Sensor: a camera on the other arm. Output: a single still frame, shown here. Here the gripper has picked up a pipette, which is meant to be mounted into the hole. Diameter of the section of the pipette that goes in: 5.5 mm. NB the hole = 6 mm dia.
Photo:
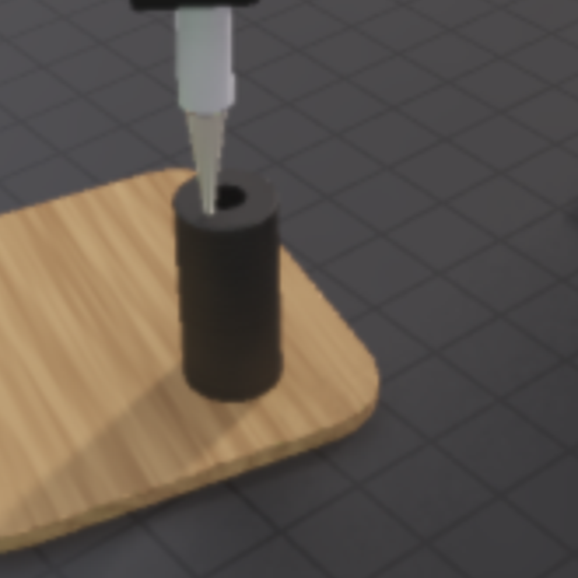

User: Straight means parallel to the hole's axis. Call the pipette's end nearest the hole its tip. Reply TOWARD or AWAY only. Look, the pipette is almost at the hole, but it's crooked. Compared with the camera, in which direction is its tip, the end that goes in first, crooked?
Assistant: TOWARD

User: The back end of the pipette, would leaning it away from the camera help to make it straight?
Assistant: No

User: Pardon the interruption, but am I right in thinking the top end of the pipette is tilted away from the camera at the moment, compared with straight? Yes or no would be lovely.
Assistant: Yes

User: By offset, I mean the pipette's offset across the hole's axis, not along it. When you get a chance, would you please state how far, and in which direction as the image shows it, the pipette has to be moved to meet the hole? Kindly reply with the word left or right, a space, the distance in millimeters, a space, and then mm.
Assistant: right 2.4 mm

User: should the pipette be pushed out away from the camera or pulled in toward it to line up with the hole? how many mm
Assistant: pushed out away from the camera, 3.8 mm

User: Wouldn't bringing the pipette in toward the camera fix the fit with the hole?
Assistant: No

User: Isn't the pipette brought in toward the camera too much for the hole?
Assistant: Yes
